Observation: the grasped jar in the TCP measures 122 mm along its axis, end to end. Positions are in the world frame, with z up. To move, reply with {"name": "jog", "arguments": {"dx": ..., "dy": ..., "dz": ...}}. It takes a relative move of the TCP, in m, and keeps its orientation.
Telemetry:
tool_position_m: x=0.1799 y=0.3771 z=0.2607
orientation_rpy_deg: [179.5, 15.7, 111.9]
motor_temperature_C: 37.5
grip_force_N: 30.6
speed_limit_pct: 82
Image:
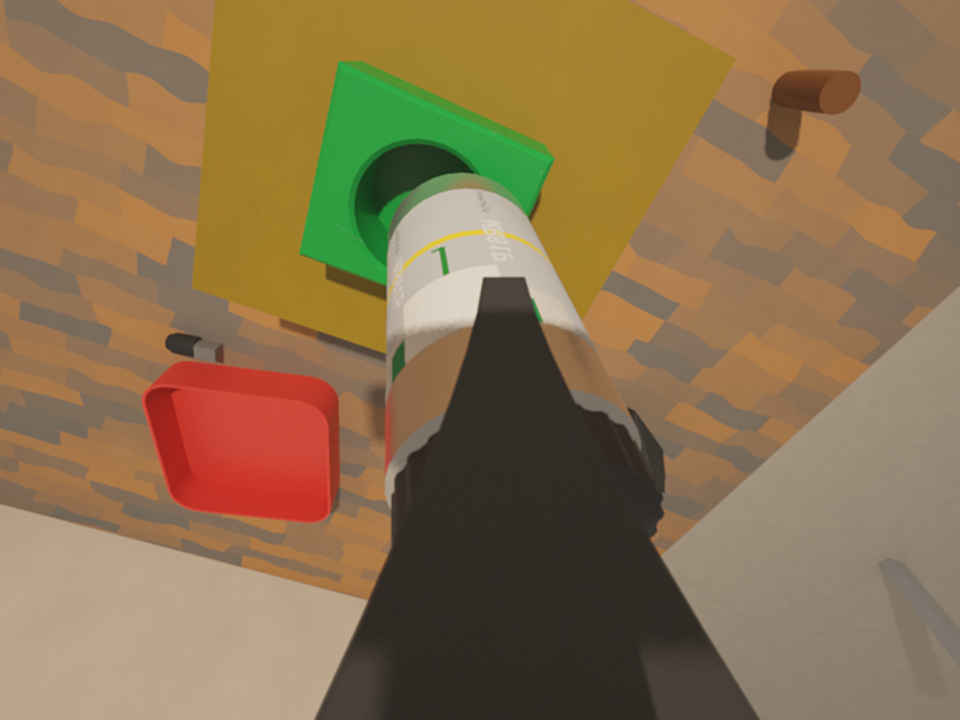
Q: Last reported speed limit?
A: 82%

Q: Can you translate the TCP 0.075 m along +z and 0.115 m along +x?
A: {"name": "jog", "arguments": {"dx": 0.1150, "dy": 0.0000, "dz": 0.0750}}
